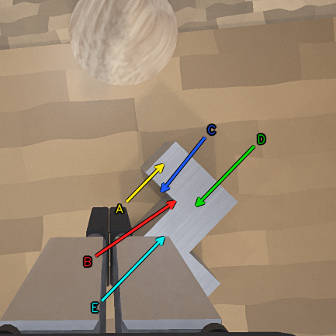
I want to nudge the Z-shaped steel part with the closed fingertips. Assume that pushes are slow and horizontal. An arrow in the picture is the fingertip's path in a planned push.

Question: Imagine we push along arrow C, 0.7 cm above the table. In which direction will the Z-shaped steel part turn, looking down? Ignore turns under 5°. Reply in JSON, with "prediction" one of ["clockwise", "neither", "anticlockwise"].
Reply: {"prediction": "anticlockwise"}
